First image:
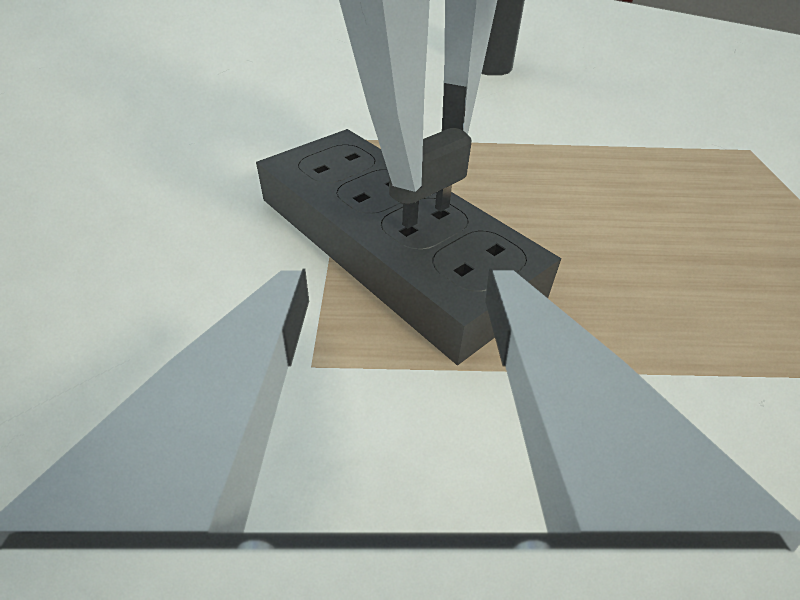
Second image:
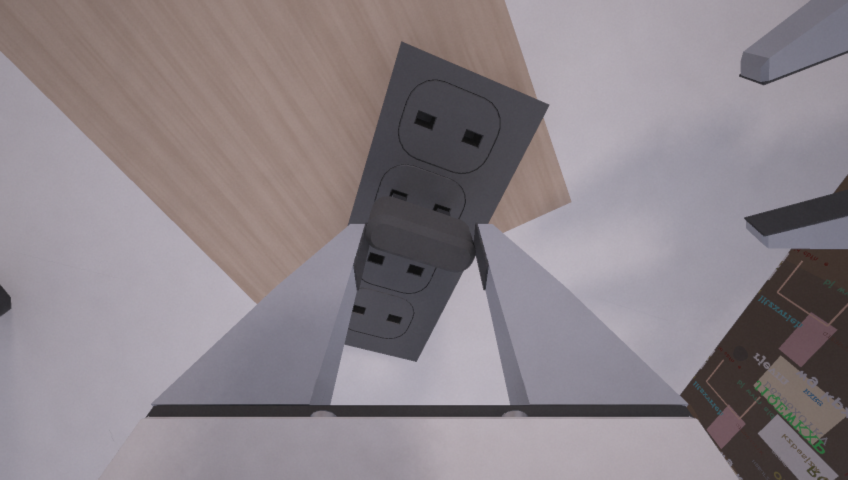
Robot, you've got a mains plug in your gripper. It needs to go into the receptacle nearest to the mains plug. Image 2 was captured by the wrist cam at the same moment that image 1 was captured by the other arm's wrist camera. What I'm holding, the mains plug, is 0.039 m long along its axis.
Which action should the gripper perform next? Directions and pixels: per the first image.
It's lined up and straight, so slide it straight in.
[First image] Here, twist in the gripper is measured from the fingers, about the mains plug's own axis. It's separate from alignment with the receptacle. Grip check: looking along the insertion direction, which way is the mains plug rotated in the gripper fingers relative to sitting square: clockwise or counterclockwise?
Clockwise
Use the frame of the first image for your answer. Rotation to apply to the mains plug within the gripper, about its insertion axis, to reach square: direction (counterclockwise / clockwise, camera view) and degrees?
counterclockwise, 20°
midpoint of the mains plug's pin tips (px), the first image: (426, 216)
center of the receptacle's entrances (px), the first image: (424, 221)
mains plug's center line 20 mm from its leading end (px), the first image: (429, 181)
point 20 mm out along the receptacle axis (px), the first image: (427, 187)
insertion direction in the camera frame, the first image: [-0.03, 0.70, 0.71]
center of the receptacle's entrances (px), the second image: (419, 204)
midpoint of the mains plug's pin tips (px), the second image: (420, 206)
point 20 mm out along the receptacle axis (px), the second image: (420, 222)
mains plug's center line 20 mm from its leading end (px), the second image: (420, 225)
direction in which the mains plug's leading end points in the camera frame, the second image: [-0.02, -0.50, 0.87]
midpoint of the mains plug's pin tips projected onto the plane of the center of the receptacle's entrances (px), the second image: (420, 203)
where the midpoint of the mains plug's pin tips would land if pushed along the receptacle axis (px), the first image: (425, 222)
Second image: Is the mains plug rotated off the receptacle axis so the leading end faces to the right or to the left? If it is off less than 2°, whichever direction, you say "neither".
neither
